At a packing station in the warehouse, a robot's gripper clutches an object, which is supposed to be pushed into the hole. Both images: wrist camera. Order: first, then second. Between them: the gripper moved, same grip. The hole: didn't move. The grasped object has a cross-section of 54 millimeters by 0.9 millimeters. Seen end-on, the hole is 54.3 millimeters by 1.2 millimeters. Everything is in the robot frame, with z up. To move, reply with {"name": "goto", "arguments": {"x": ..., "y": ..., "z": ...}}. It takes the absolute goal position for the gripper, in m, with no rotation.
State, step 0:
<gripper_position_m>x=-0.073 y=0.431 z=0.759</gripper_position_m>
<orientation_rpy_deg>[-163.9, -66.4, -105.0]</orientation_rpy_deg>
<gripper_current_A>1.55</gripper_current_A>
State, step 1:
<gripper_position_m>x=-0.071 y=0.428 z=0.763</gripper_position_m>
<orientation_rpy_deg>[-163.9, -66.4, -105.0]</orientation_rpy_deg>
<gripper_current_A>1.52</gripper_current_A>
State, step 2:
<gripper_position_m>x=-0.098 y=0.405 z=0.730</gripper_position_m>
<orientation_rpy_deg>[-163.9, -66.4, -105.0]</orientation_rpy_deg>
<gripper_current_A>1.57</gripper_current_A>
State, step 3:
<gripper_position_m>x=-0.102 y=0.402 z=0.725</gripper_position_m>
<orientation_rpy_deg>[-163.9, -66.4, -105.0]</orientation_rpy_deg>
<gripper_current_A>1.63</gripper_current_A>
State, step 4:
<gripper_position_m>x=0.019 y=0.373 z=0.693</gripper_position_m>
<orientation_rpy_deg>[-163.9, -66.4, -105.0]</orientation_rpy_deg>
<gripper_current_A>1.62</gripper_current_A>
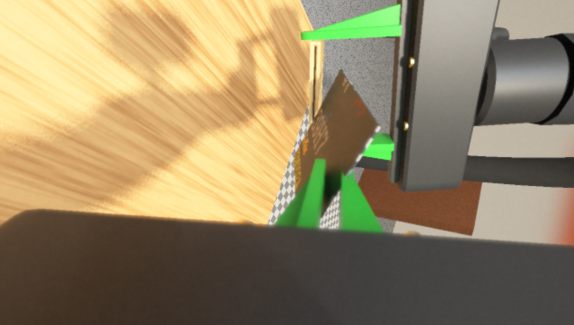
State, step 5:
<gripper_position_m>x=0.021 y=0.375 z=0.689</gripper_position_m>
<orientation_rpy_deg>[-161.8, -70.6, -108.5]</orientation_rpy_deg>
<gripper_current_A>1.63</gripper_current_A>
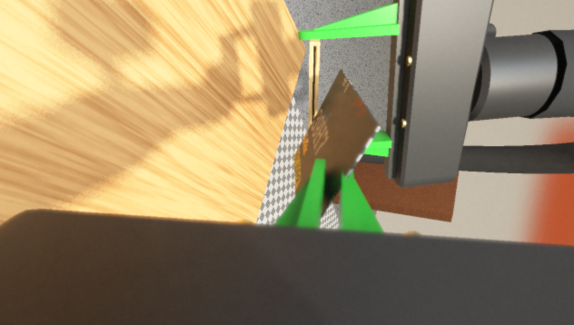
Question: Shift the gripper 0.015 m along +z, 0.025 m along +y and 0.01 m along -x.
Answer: {"name": "goto", "arguments": {"x": 0.011, "y": 0.400, "z": 0.704}}
